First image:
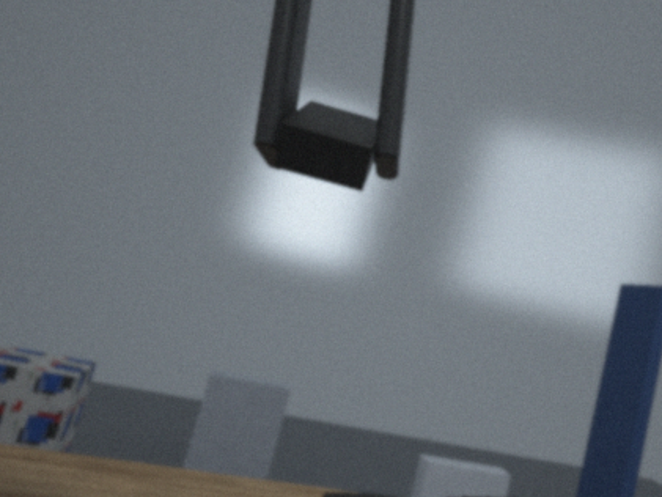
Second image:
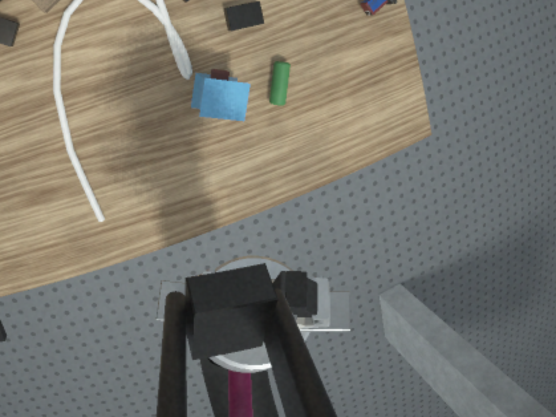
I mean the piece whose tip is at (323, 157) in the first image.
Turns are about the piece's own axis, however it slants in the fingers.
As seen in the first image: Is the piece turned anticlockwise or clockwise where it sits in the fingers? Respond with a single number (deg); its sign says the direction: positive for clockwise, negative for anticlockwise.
11
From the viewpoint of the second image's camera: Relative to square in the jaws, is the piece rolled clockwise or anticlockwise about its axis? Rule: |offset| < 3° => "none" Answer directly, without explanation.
Anticlockwise
